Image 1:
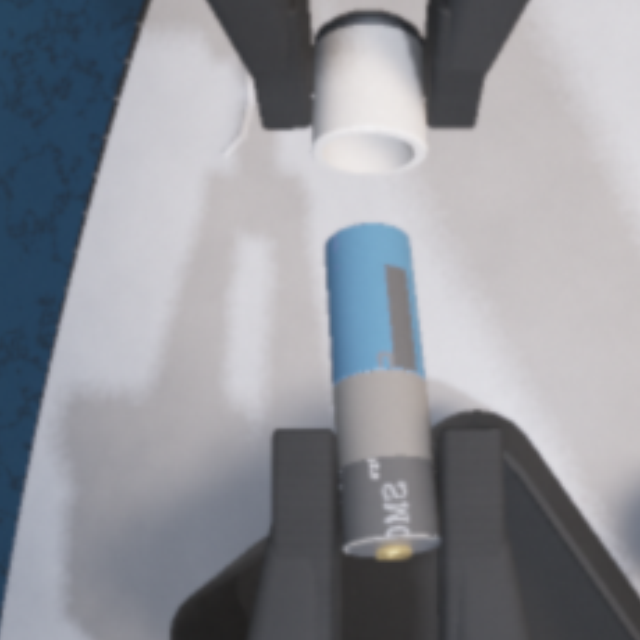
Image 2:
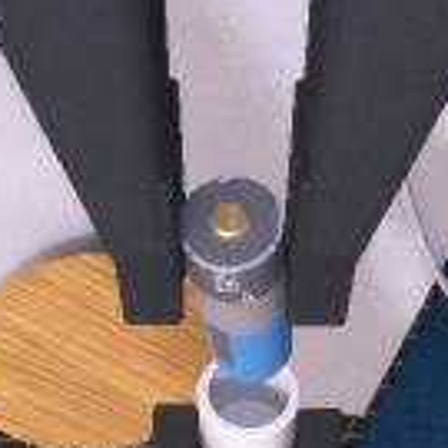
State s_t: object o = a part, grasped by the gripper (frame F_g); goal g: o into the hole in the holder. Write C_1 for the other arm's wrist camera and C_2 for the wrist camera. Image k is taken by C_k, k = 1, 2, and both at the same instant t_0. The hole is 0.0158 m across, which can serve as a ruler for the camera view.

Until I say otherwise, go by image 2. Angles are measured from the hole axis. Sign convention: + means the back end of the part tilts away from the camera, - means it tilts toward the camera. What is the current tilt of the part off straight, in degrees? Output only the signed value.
-12

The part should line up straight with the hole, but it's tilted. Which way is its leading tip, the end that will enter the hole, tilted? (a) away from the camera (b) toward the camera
a

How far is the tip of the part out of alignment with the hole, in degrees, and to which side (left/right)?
4 degrees, right

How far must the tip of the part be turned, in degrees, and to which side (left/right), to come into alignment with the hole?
4 degrees, left

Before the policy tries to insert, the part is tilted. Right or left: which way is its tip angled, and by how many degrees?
Right, 4 degrees
